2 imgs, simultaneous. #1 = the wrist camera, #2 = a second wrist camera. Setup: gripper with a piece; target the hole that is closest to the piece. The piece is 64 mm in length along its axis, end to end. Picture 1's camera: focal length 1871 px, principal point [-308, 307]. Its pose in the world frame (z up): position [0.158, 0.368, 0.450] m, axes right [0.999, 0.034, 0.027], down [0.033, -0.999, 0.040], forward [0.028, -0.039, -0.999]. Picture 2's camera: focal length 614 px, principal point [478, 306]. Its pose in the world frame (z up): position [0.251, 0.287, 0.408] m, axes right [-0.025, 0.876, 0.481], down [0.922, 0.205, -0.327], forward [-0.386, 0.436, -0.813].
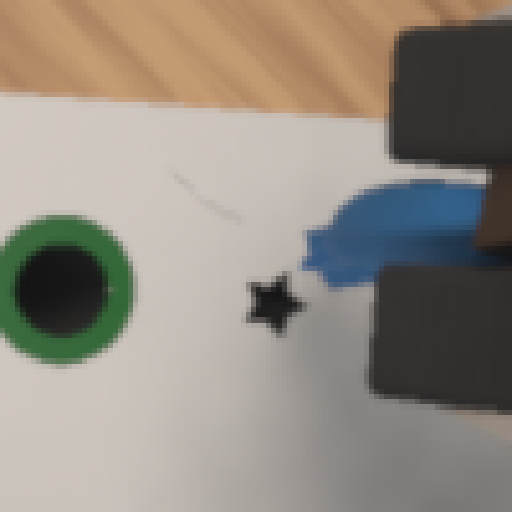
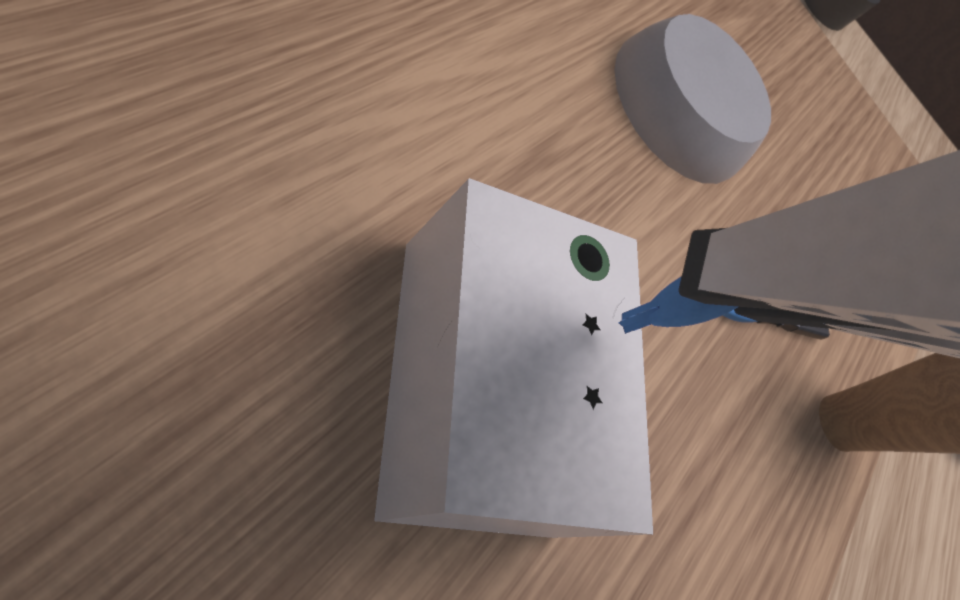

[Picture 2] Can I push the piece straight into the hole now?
No. Tilt the piece's tail end 2.3° up in the image and 4.0° toward the camera, pivoting on its tip. Roll it 9.4° counterclockwise, as seen from its tail end. Shift the piece 2.9 mm up in the image and 2.4 mm toward the camera. Then slide it straight in.
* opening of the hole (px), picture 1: [273, 304]
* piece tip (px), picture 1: [325, 256]
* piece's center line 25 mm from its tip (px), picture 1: [488, 227]
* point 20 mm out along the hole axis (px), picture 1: [381, 316]
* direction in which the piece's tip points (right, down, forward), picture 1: [-0.03, 0.04, 1.00]
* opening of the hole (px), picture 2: [591, 324]
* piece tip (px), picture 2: [625, 324]
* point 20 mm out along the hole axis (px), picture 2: [660, 290]
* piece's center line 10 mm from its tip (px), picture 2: [664, 308]
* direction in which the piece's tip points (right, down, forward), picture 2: [-0.55, 0.31, 0.78]
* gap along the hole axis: 6.3 mm
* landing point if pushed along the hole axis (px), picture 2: [605, 333]
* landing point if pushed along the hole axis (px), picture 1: [293, 255]
